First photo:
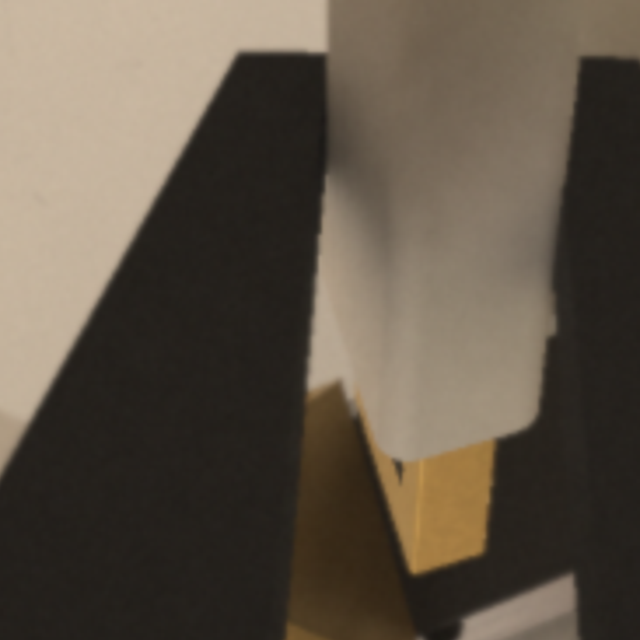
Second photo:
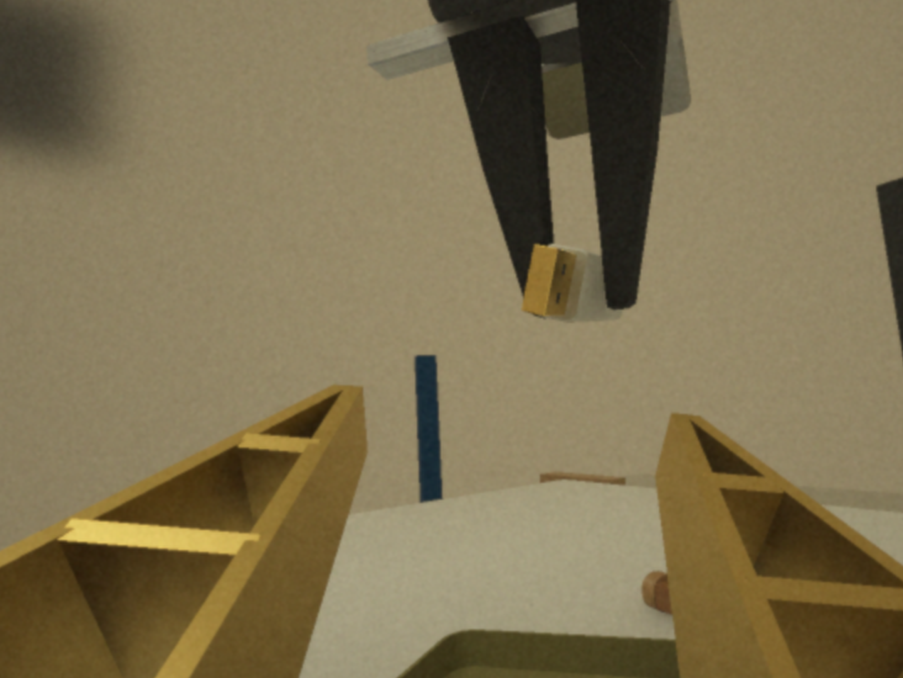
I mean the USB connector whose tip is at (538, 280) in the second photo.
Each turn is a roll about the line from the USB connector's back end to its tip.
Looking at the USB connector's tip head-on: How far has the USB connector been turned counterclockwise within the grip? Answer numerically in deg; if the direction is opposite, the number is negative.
-18.7

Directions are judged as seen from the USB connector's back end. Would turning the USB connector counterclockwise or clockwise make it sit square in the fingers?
Clockwise

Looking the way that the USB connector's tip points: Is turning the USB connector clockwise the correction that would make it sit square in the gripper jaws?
Yes

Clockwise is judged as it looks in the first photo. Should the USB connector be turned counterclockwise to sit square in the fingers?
No
